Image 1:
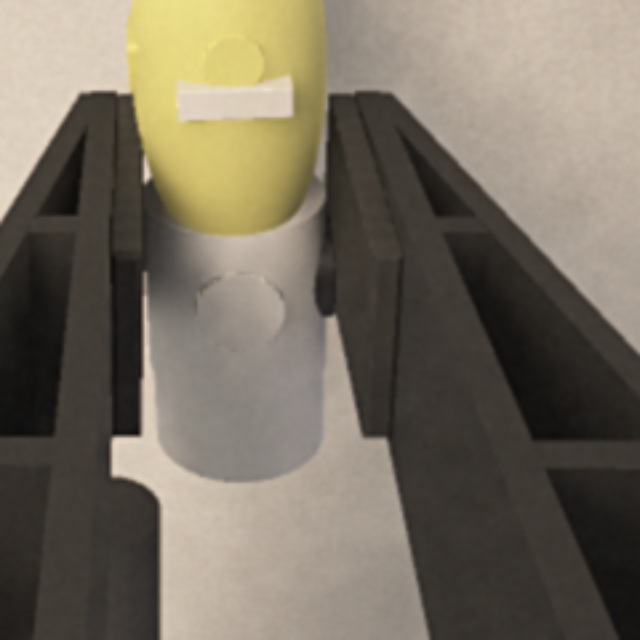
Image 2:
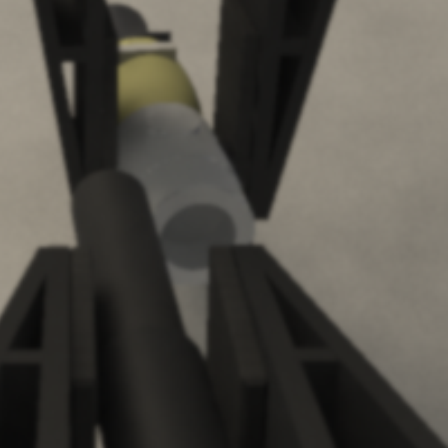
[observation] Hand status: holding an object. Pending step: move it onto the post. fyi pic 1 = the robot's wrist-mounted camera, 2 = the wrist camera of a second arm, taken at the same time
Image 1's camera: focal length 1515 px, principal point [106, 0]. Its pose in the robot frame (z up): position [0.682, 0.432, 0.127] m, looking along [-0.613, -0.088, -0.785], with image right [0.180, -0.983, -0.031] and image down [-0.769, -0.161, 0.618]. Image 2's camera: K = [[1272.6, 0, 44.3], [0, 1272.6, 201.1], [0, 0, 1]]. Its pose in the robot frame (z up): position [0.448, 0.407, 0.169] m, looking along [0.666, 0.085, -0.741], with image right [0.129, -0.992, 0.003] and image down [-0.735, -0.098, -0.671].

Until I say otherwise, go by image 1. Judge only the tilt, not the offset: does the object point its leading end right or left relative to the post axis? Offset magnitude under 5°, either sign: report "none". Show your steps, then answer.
Leading end at [240, 432]
30 mm back along its center line: [231, 150]
If it were straight, that would be at [246, 151]
The difference has a component of 15.2 px left
At about 11.18 px/mm, that's 15.2 / 11.18 = 1.4 mm
Its rear end leans asin(1.4 / 30) = 3° that way, so its leading end points right
Answer: none
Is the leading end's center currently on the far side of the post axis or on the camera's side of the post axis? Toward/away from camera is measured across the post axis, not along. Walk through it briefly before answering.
Image 1: leading end at [240, 432], post at [106, 510]
Image 2: leading end at [198, 237], post at [109, 203]
Let g be the gap along the axis, d the offset away from image 1's camera, and s the offset to the right in image 1
s ≈ 12.6 mm
In image 1 it looks 7.0 mm out along the axis: 0.78 g + 0.63 d - 0.03 s = 7.0
In image 2 it looks -7.2 mm out along the axis: 0.51 g - 0.84 d - 0.16 s = -7.2
Solving: g = 3.0 mm, d = 8.0 mm
Answer: far side
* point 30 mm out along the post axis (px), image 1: [102, 223]
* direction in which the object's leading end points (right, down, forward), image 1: [0.06, 0.94, 0.34]
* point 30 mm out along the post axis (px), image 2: [86, 104]
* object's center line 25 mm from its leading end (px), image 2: [162, 154]
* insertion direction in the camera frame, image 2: [0.07, 0.50, -0.86]
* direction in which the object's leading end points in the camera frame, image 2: [0.12, 0.49, -0.87]
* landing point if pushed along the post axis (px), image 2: [202, 249]
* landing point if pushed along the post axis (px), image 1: [239, 458]
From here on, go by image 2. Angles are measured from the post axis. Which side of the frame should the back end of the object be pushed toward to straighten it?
Right
